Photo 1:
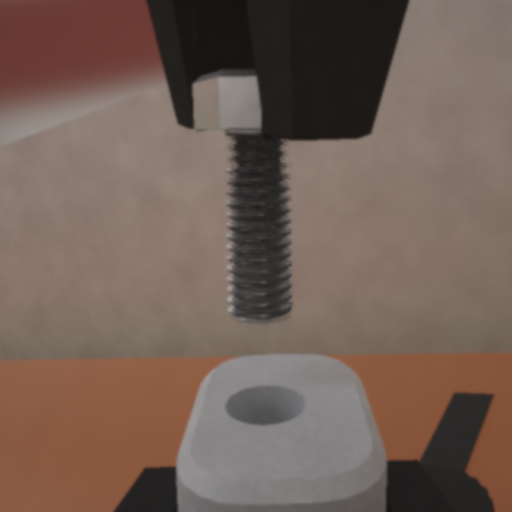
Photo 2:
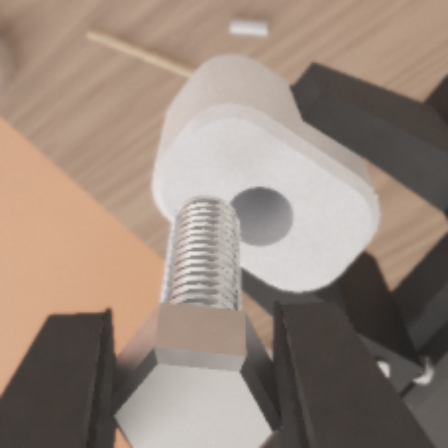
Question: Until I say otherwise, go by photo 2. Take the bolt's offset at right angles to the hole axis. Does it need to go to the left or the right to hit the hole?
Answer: right
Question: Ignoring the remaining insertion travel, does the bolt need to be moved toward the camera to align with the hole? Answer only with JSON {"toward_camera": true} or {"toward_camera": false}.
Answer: {"toward_camera": false}
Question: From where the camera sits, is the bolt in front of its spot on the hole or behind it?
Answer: in front
